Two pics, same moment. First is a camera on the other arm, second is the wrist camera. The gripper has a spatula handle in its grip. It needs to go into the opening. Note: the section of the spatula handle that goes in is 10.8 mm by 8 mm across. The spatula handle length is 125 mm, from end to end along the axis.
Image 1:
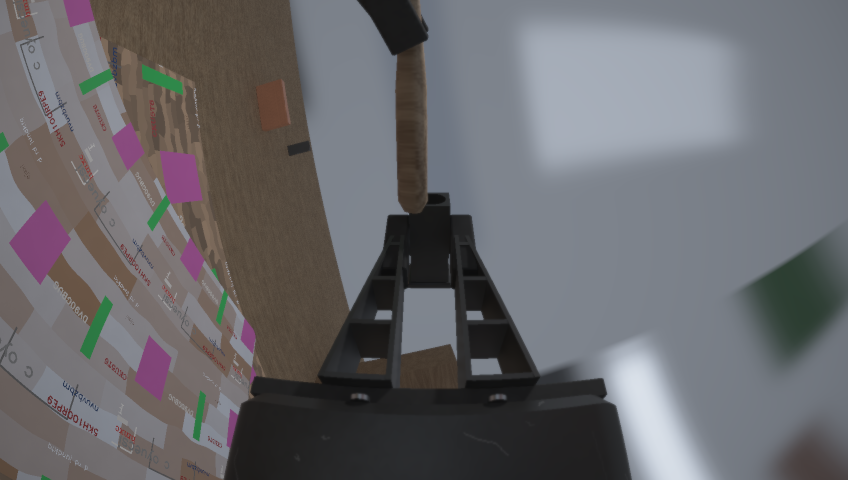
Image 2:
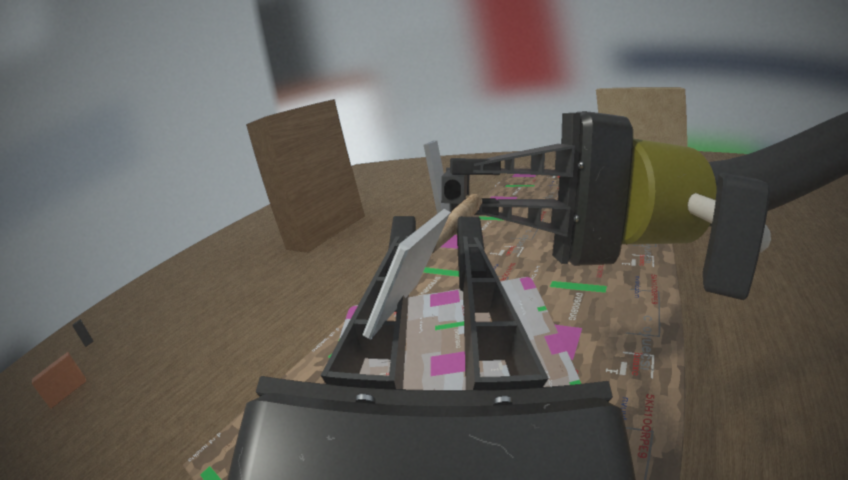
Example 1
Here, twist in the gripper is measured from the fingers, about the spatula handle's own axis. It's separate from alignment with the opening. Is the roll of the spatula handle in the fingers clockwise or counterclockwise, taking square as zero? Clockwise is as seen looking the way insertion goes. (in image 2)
Clockwise
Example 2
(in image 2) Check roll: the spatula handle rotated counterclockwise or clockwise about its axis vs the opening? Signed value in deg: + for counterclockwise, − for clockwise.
-23
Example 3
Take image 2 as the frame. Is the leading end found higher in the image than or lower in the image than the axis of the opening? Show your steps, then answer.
Leading end at (475, 201), opening at (452, 190)
Gap along the axis ≈ 1.3 mm
Pushed straight in, it lands at (475, 201)
Its miss has a component of 10.2 px down in the image
Scale that way ≈ 1.7 px/mm
Offset = 10.2 / 1.7 = 6.0 mm
Answer: Lower
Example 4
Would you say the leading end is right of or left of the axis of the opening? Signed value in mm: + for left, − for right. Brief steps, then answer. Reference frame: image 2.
Leading end at (475, 201), opening at (452, 190)
Gap along the axis ≈ 1.3 mm
Pushed straight in, it lands at (475, 201)
Its miss has a component of 22.9 px right
Scale that way ≈ 1.73 px/mm
Offset = 22.9 / 1.73 = 13.2 mm
Answer: -13.2
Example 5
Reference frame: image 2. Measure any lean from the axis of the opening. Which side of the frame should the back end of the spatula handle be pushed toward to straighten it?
Right
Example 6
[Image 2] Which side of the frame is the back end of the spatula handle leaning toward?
Left
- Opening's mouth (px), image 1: (429, 198)
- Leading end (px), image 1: (412, 210)
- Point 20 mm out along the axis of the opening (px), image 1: (429, 150)
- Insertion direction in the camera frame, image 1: [0.01, 0.85, 0.52]
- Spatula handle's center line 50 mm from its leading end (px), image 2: (454, 222)
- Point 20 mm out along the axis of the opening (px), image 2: (448, 196)
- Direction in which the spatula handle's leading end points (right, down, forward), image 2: [0.32, -0.29, 0.90]
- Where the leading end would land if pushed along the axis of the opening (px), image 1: (412, 214)
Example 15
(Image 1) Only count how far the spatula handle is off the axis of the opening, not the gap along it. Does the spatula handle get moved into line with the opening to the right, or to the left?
right
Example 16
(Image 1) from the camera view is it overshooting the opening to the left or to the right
to the left
